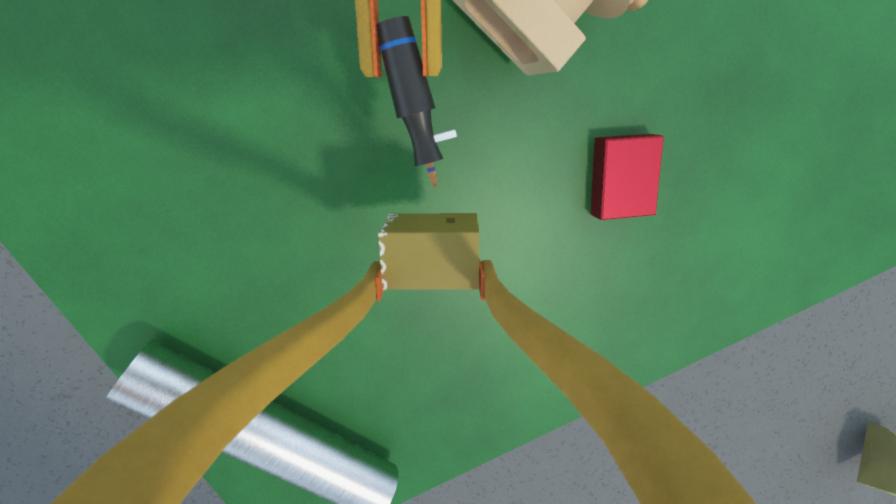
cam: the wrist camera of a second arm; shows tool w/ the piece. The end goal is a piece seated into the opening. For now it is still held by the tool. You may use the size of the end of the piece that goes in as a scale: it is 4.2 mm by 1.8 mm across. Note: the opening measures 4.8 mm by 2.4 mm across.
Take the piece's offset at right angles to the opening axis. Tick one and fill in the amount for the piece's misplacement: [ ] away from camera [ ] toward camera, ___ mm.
Toward camera, 3 mm
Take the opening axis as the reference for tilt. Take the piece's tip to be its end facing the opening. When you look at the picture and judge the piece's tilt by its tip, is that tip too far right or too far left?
The tip is too far right.
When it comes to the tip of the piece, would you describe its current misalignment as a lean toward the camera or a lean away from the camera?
Toward
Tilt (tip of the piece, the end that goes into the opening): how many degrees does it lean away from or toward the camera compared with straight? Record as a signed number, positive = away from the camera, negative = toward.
-3.6°
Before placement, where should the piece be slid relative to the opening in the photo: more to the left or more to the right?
It should be slid more to the right.
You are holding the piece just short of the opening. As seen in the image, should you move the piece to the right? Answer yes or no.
Yes
